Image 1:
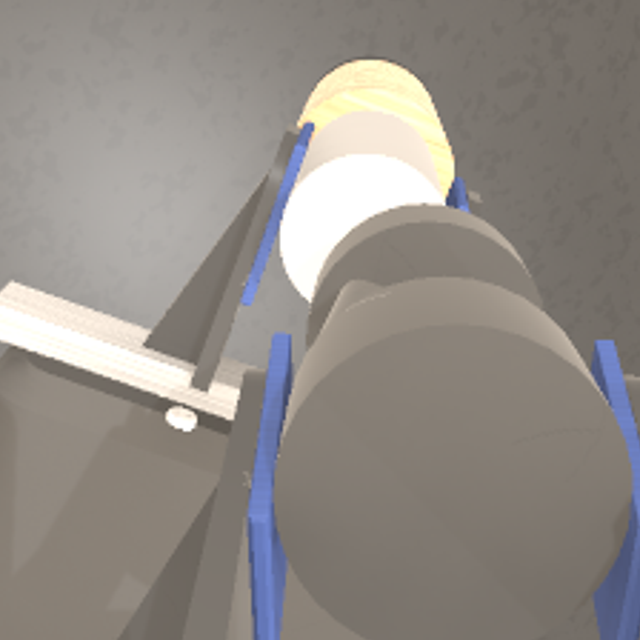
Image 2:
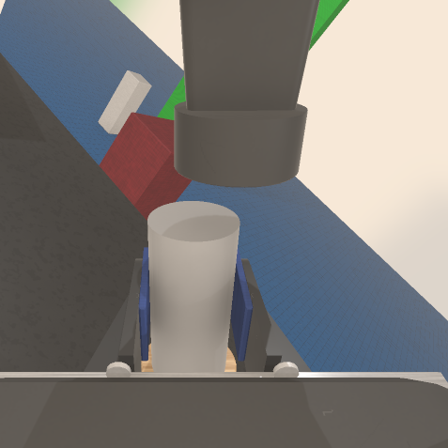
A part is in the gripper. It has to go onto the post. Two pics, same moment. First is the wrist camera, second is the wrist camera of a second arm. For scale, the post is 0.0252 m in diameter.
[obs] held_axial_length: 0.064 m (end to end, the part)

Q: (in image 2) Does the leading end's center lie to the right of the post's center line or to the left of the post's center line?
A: right
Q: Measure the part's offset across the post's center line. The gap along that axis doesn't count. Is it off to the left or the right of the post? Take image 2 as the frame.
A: right
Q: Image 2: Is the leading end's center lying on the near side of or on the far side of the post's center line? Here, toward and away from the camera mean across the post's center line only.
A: near side
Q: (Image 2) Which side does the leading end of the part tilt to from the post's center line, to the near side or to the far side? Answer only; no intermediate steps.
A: near side
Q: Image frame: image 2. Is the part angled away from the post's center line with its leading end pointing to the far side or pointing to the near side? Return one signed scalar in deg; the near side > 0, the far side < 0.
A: 2
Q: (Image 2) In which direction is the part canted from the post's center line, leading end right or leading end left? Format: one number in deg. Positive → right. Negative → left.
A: 1
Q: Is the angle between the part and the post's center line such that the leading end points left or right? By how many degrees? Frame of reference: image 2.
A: 1° right
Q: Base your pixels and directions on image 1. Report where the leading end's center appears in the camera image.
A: (422, 313)
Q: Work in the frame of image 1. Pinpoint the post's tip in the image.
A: (365, 240)
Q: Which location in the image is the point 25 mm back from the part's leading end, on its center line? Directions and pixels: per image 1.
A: (431, 366)
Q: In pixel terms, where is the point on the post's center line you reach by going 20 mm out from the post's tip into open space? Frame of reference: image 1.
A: (364, 273)
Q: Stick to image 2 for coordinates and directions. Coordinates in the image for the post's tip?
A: (193, 219)
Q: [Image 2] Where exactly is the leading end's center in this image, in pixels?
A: (235, 166)
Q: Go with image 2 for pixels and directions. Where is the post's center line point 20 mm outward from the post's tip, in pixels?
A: (196, 146)
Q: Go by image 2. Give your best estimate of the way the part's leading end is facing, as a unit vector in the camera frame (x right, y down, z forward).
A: [0.01, 0.87, 0.49]
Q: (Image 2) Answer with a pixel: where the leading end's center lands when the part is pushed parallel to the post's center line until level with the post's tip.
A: (230, 225)
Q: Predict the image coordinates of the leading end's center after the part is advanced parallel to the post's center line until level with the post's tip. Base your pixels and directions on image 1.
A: (418, 283)
